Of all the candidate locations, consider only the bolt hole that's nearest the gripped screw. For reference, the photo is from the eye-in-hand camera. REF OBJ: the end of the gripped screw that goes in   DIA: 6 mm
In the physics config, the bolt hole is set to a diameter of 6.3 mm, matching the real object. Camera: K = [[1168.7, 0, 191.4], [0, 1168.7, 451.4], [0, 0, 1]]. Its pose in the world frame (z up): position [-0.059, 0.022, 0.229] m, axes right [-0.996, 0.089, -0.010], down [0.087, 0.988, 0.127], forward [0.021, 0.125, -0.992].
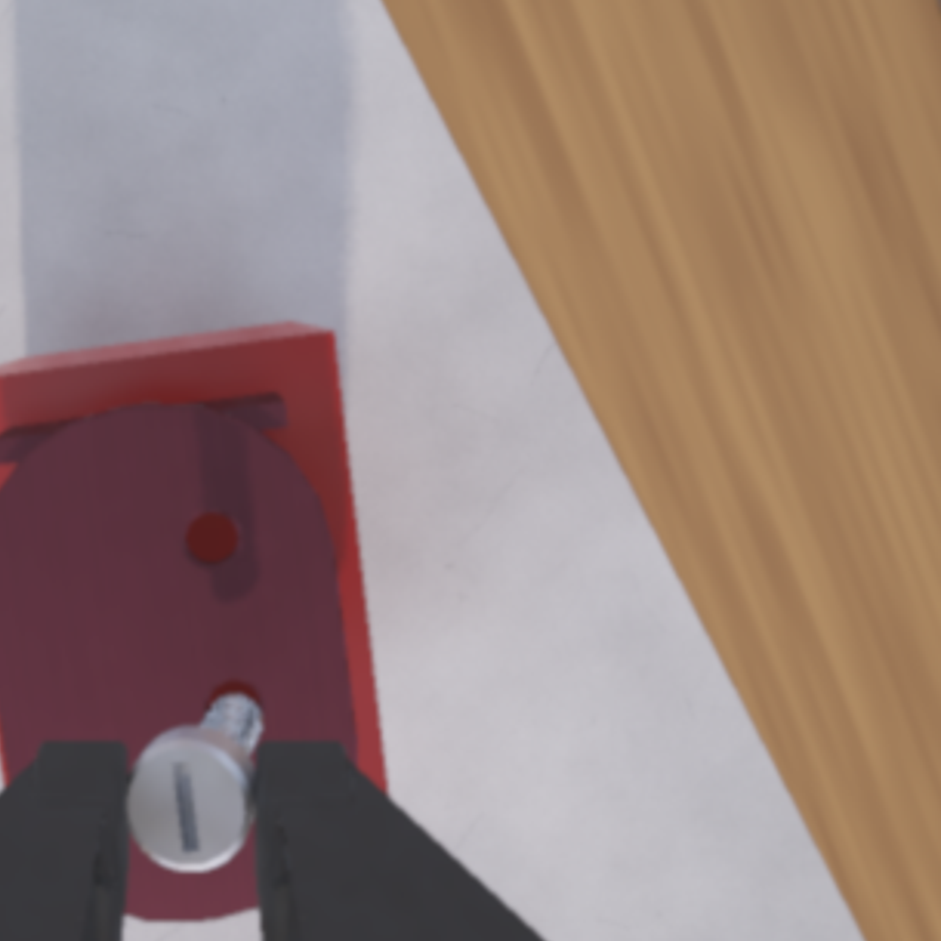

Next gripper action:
Swing the gripped screw's tail end 9.1 degrees right and 7.2 degrees to the far side, pivoting on its tip. Shift the gripped screw 1.5 mm to the far side. Then guide it straight in.
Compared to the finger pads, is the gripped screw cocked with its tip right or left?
Right
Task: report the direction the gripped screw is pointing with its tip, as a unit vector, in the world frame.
[-0.16, 0.13, -0.98]
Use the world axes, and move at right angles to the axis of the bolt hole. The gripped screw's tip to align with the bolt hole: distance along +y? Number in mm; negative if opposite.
1.5
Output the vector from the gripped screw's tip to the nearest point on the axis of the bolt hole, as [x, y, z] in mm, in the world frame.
[0.1, 1.5, 0.0]
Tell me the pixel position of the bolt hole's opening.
(234, 707)
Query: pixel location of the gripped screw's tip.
(236, 720)
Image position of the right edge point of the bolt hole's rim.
(260, 705)
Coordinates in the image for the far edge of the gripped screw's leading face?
(237, 746)
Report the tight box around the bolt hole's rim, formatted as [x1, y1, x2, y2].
[208, 681, 260, 732]
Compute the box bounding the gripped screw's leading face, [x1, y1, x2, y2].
[210, 694, 262, 745]
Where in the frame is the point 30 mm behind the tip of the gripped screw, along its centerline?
(188, 803)
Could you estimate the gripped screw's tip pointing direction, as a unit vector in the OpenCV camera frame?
[0.18, -0.01, 0.98]
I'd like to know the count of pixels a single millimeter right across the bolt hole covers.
8.4
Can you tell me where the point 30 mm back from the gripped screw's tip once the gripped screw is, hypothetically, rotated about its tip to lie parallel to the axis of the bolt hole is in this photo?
(245, 842)
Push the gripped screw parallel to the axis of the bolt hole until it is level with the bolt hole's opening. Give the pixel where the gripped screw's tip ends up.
(234, 695)
